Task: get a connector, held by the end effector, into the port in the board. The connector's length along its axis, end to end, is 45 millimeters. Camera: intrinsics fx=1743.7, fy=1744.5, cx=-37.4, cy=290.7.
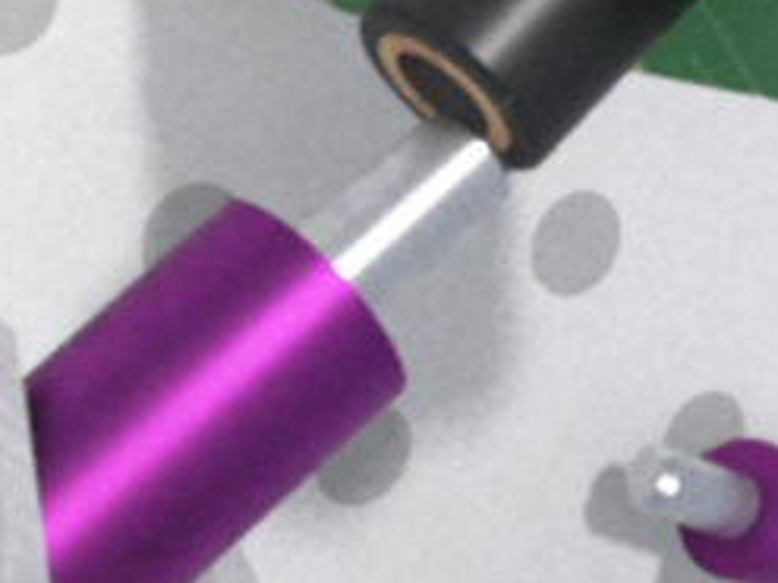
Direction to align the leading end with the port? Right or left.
left

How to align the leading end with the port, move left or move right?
left

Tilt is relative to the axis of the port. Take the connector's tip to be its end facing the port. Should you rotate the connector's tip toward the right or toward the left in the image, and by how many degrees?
Toward the left, 5°

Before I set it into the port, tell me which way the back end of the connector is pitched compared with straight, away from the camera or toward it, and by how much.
Toward the camera by 5°

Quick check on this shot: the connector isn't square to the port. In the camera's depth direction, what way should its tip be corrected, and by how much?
Toward the camera, 5°

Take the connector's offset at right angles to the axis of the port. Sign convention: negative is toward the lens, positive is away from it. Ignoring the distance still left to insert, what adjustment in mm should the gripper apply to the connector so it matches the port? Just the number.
-1.5

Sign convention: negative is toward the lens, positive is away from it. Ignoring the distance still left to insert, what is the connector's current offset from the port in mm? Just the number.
1.5
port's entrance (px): (443, 94)
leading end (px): (477, 149)
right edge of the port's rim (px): (488, 134)
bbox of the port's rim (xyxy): [396, 50, 491, 136]
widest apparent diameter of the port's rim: 122 px
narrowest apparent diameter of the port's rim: 40 px
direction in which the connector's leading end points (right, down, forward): [0.75, -0.64, 0.14]
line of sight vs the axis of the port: 71°
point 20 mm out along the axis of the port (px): (150, 400)
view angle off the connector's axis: 67°
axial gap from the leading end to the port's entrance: 0.4 mm
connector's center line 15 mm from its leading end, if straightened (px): (262, 375)
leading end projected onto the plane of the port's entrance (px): (483, 143)
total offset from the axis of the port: 3.3 mm
